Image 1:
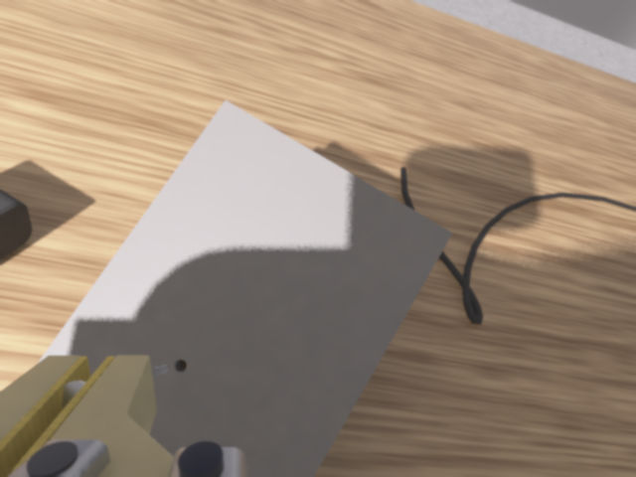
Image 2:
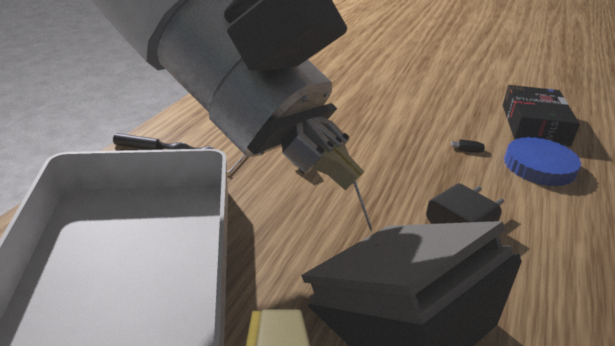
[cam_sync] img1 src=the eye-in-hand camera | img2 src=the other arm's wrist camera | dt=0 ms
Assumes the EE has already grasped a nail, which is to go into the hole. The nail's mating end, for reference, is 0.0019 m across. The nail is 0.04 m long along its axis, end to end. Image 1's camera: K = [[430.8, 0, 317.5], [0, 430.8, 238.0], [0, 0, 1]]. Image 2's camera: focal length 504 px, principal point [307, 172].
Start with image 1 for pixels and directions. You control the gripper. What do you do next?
It's lined up and straight, so slide it straight in.
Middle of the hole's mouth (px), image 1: [180, 365]
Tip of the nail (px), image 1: [169, 367]
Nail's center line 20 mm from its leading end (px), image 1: [132, 378]
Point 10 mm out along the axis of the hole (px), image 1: [166, 370]
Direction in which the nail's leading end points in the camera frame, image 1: [0.00, 0.19, 0.98]
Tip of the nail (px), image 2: [371, 231]
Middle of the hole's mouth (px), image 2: [375, 245]
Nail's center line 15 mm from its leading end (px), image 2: [363, 207]
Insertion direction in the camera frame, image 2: [0.34, 0.94, 0.09]
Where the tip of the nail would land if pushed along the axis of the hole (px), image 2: [376, 245]
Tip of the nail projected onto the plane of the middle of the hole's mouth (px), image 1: [180, 363]
